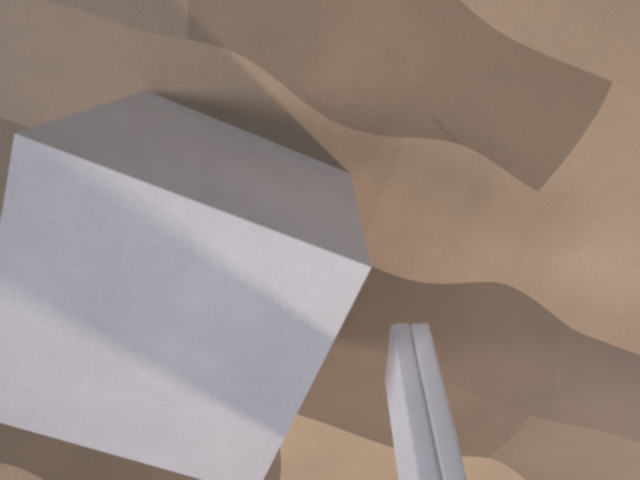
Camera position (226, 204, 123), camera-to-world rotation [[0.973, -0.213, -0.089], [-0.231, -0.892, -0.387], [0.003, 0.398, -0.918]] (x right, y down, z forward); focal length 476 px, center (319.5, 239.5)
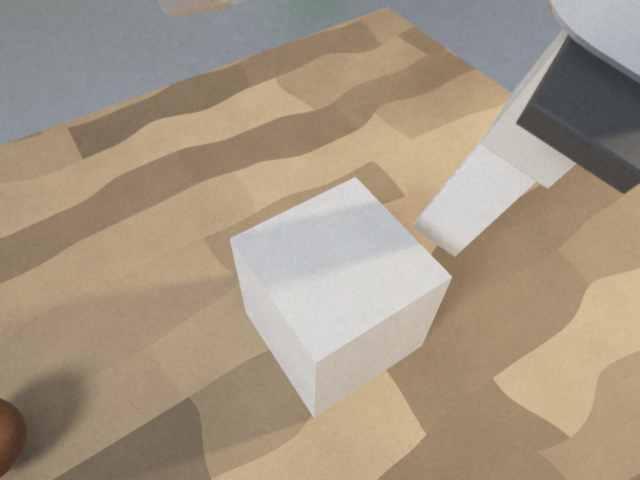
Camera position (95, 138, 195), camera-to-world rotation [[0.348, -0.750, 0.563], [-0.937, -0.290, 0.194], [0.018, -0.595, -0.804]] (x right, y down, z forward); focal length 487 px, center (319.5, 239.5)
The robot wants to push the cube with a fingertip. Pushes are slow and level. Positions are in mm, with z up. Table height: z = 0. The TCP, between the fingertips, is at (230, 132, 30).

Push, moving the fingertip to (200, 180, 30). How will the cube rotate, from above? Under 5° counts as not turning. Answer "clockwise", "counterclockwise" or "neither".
counterclockwise

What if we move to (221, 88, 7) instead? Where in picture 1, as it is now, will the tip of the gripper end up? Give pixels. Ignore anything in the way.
(386, 424)

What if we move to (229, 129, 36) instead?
(408, 379)

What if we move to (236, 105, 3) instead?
(425, 363)

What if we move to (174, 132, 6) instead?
(204, 338)

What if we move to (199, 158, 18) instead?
(256, 262)
